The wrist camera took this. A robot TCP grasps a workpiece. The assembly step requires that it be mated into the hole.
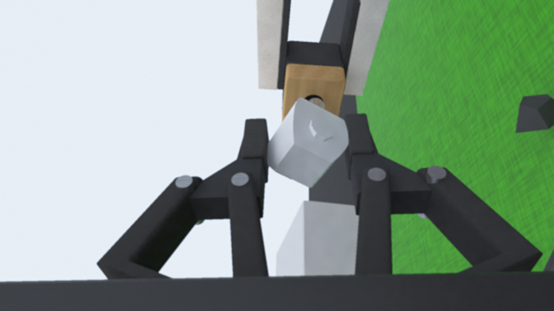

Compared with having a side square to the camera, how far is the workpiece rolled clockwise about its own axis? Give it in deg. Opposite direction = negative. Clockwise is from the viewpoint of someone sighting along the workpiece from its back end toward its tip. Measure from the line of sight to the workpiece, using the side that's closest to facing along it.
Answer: 21
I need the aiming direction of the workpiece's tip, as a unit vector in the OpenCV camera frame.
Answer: [0.17, -0.66, 0.73]
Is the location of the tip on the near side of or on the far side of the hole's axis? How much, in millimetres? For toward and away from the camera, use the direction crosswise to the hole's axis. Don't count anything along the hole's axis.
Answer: Near side, 1.8 mm
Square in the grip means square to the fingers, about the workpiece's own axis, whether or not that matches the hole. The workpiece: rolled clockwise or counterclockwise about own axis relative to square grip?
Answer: Clockwise
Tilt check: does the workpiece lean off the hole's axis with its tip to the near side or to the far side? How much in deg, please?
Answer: Far side, 4°
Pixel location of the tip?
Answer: (313, 108)
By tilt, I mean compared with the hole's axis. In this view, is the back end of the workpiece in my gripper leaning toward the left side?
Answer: Yes
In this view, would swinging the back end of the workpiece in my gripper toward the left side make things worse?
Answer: Yes
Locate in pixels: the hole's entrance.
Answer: (312, 107)
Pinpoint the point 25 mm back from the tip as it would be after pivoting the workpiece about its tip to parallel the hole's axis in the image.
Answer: (316, 163)
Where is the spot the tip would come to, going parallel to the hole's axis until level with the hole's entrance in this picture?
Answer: (312, 103)
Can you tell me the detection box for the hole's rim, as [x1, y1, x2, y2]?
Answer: [301, 94, 323, 119]
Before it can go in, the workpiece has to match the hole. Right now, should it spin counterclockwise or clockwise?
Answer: counterclockwise
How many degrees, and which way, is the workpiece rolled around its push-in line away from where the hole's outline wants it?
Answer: 23° clockwise.
